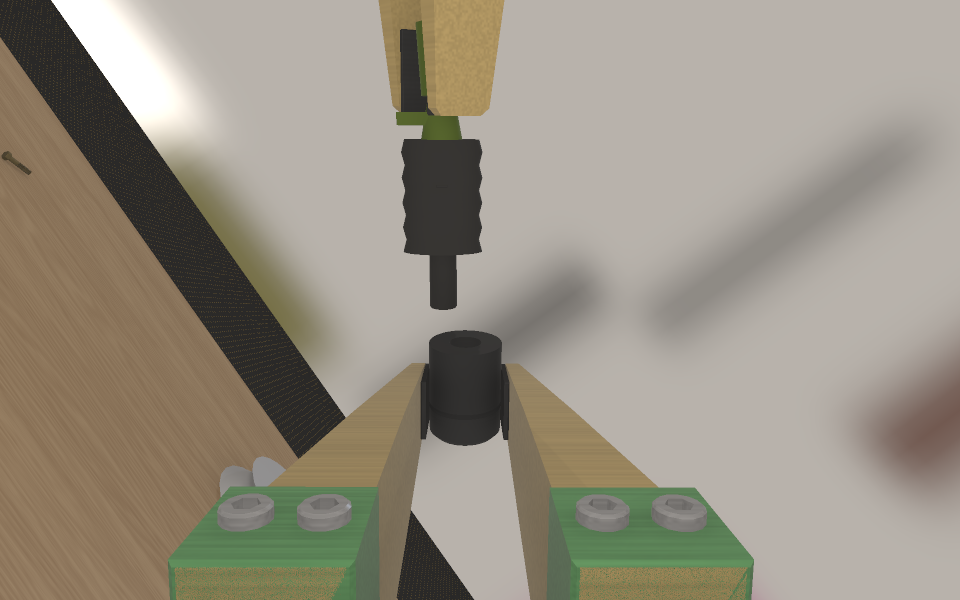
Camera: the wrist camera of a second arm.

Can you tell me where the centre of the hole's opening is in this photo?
(465, 342)
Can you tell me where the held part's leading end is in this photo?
(443, 306)
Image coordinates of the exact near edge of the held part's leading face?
(443, 310)
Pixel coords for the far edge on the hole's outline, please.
(465, 336)
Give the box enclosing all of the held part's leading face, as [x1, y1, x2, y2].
[430, 302, 456, 310]
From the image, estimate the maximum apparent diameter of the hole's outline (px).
32 px
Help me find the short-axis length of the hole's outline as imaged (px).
11 px
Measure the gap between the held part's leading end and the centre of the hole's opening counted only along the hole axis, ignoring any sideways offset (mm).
6.7 mm
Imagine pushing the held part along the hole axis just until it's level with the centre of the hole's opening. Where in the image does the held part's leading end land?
(443, 330)
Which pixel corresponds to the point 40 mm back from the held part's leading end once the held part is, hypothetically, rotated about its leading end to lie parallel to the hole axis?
(443, 154)
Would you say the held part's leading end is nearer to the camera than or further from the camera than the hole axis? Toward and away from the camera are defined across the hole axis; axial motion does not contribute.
Further
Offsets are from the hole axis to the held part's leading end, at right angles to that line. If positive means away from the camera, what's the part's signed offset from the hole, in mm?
+9.5 mm
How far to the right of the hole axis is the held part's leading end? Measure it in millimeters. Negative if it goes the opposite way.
-5.8
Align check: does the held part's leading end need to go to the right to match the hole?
Yes
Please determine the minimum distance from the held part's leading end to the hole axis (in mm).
11.2 mm
